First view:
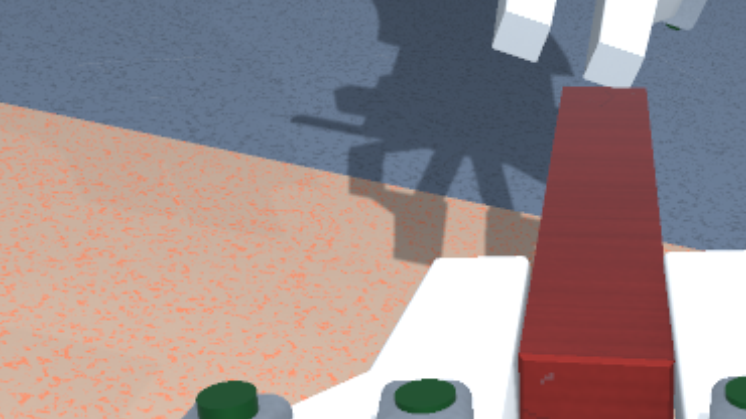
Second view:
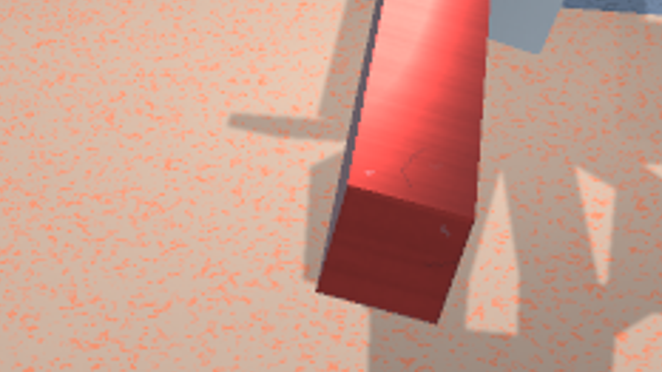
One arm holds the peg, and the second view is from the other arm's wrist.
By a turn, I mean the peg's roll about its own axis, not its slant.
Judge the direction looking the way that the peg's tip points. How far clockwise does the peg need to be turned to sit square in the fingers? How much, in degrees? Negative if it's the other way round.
-3
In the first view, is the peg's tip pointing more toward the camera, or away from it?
away
